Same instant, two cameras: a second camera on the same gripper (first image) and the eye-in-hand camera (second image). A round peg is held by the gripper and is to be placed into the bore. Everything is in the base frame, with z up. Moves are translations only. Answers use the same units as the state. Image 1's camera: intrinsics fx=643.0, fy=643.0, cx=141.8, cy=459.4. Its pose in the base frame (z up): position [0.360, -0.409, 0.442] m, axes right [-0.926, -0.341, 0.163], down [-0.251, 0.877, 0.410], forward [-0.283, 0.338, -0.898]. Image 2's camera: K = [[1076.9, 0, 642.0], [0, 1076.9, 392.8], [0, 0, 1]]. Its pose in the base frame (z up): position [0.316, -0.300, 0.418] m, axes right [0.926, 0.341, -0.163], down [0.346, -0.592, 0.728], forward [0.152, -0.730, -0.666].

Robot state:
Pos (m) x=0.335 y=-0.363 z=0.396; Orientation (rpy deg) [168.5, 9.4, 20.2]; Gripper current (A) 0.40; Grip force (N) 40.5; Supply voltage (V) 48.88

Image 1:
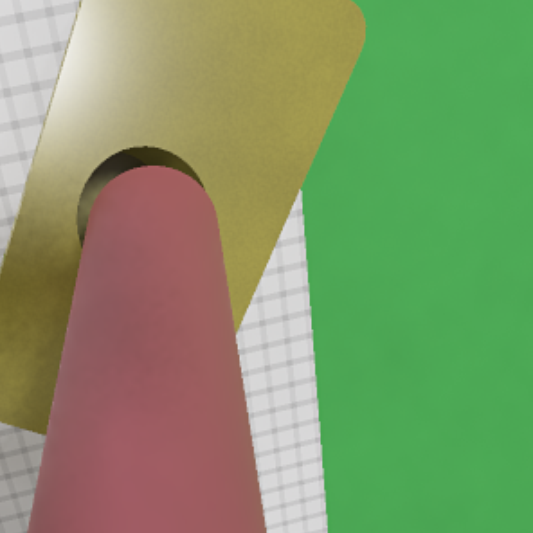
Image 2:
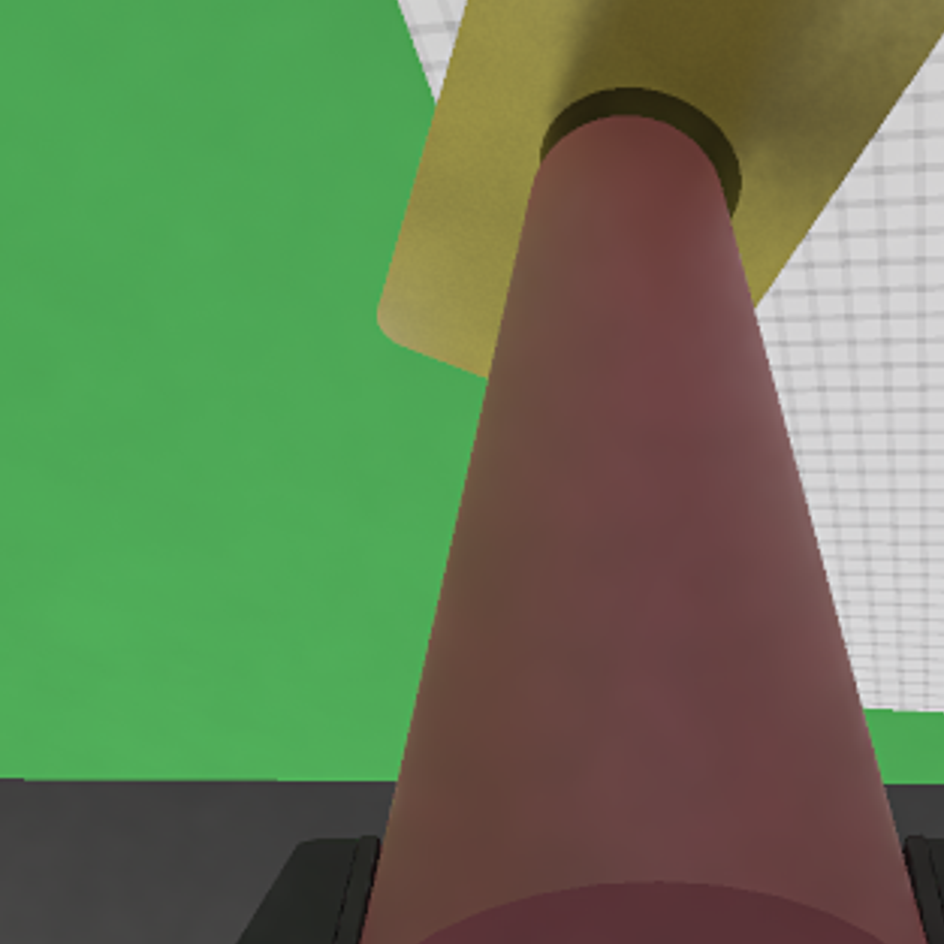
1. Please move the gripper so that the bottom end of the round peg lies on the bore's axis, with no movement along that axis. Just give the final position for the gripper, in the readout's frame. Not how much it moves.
x=0.336 y=-0.365 z=0.396
